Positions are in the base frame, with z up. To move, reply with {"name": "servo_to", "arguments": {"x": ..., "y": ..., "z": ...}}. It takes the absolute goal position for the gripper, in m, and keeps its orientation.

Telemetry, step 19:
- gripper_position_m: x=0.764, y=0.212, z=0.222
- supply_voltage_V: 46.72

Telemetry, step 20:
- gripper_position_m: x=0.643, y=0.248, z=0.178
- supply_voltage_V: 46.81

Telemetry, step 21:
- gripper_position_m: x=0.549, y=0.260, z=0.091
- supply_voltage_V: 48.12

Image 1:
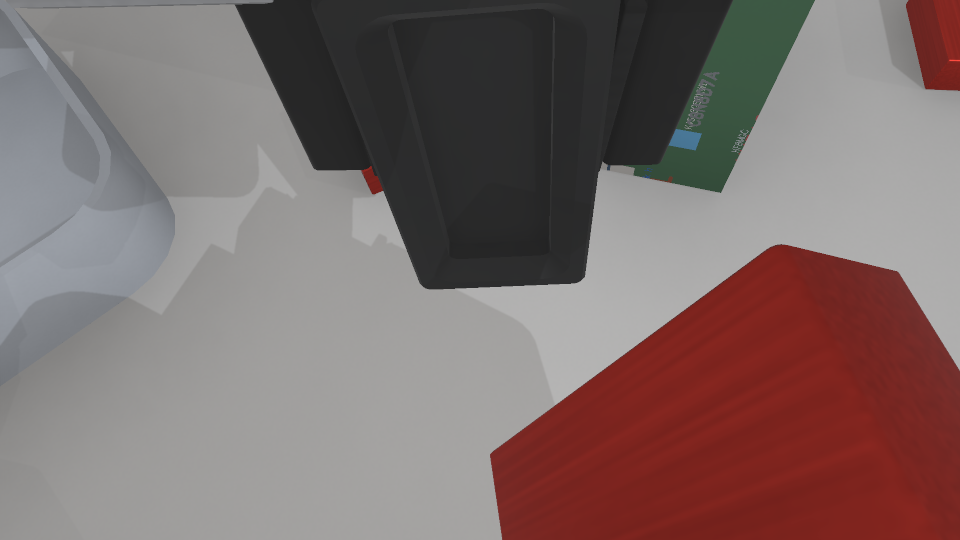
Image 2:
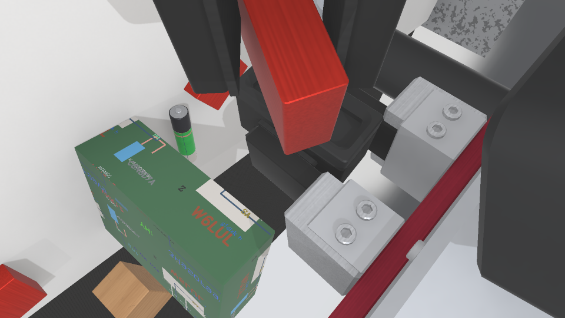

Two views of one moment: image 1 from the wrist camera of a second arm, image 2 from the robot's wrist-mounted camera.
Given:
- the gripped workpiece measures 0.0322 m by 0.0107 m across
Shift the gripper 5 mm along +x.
{"name": "servo_to", "arguments": {"x": 0.554, "y": 0.260, "z": 0.091}}

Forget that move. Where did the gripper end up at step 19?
x=0.764, y=0.212, z=0.222

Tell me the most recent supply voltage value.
48.12 V
